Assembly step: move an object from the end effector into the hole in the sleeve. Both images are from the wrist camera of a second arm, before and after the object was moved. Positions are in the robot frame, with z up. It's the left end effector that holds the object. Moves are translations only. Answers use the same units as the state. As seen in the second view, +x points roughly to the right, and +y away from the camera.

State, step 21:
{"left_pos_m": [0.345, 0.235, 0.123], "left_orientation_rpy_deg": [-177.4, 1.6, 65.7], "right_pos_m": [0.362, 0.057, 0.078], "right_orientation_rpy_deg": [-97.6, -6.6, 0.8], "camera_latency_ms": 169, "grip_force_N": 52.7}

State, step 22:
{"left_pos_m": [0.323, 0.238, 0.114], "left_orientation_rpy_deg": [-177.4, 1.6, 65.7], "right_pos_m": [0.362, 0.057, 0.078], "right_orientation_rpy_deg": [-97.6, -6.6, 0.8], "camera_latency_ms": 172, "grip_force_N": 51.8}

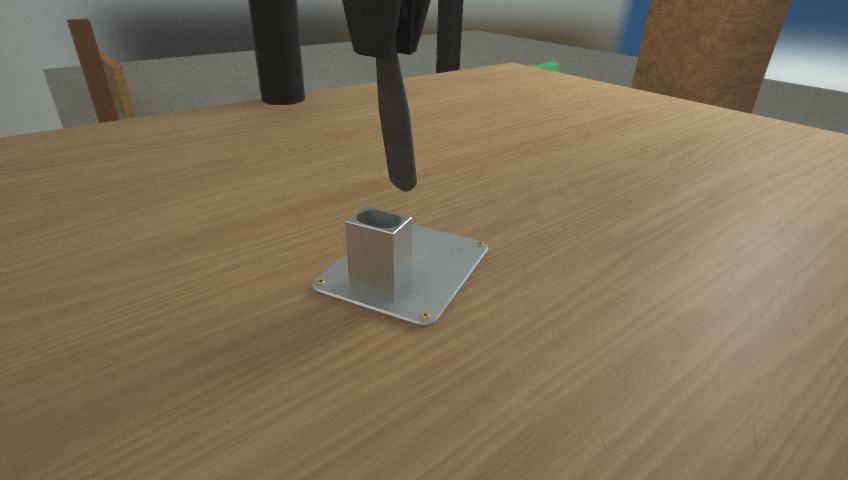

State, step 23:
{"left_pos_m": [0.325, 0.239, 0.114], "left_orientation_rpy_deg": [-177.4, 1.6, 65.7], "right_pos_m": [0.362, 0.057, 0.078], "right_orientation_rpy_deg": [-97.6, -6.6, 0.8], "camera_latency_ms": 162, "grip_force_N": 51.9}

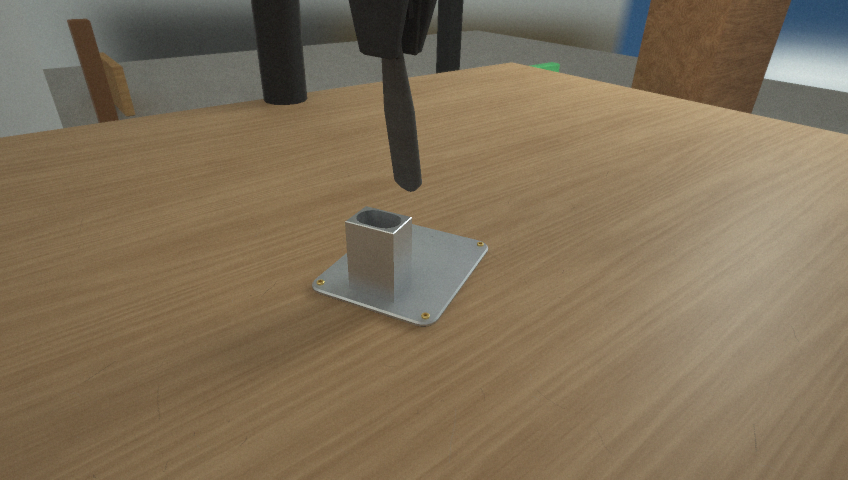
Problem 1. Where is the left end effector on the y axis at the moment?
0.239 m
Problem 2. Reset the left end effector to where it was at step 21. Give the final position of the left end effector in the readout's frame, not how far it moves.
[0.345, 0.235, 0.123]
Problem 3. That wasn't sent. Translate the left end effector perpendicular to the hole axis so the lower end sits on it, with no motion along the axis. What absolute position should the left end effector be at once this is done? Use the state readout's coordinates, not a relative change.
[0.314, 0.206, 0.114]
